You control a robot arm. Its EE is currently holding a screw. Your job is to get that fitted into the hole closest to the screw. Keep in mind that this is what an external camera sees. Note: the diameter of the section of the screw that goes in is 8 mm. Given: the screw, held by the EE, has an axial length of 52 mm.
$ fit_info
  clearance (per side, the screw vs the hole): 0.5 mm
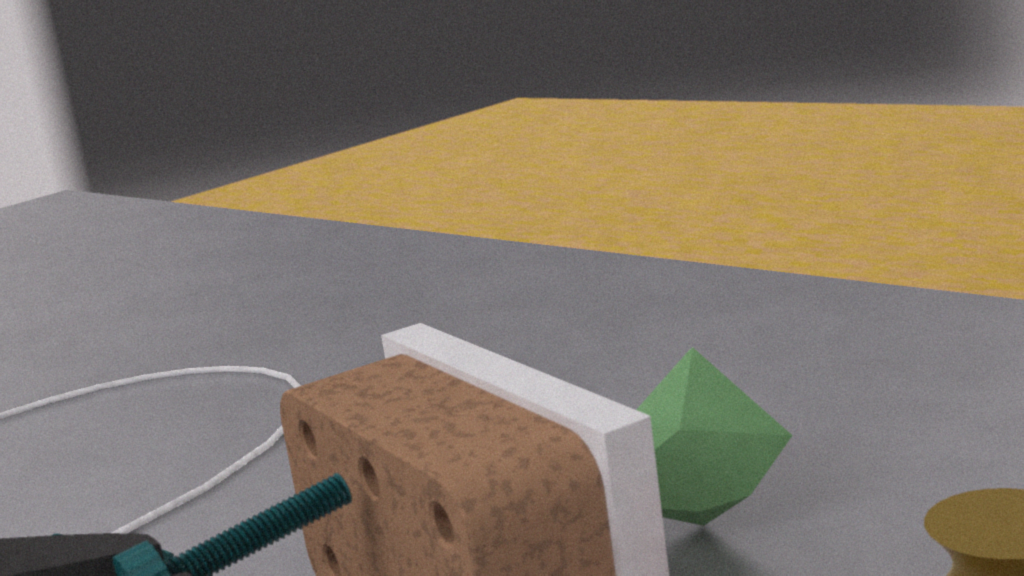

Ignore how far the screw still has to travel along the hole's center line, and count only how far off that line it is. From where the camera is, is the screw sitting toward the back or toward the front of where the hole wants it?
back
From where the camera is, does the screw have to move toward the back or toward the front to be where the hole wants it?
front
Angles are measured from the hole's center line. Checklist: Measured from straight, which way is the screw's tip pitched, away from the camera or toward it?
The tip is pitched 3° toward the camera.
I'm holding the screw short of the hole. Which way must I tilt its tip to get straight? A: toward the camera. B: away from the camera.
B
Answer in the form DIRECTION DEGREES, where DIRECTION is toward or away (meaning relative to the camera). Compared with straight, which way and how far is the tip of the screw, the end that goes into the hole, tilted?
toward 3
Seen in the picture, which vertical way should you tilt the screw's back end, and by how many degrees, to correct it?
Up, 7°
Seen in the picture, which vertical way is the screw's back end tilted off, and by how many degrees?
Down, 7°
